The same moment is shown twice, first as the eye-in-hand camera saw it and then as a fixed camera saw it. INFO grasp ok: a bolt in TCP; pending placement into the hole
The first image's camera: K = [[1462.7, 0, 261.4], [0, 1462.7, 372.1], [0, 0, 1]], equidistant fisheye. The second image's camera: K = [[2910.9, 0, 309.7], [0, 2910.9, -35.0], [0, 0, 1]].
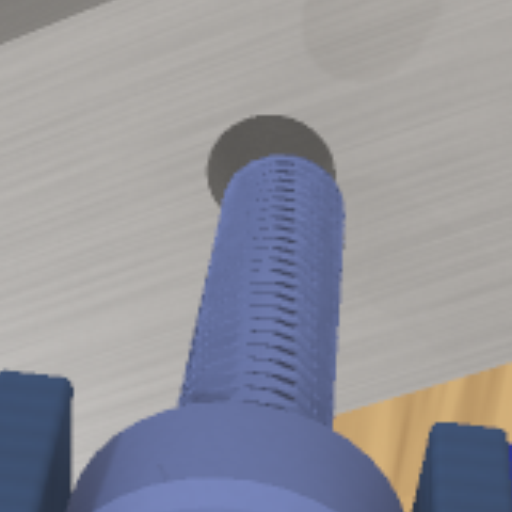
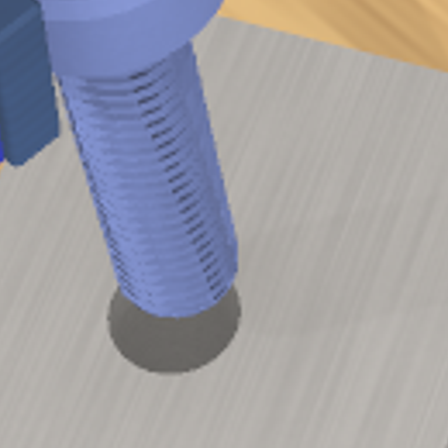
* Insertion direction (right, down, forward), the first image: [0.06, -0.53, 0.84]
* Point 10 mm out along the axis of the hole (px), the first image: (265, 218)
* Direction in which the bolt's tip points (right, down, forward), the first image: [0.07, -0.53, 0.84]
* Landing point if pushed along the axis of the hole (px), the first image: (287, 176)

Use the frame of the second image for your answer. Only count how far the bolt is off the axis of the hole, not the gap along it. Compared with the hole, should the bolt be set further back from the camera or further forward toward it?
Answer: Further forward

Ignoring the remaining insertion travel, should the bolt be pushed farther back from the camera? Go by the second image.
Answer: No.

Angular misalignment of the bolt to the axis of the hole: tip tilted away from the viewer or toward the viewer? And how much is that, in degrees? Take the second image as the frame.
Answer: 0°
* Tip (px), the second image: (178, 265)
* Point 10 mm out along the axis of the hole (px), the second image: (161, 262)
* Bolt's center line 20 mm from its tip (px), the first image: (269, 312)
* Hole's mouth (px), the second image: (174, 314)
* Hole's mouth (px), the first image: (271, 174)
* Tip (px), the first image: (284, 208)
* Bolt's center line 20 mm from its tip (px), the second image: (149, 156)

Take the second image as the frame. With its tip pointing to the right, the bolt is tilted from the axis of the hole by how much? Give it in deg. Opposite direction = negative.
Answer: 1
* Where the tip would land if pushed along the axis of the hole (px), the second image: (186, 302)

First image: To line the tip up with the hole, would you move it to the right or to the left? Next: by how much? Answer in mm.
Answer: Left, 2 mm

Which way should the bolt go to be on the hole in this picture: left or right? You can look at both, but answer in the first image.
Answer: left
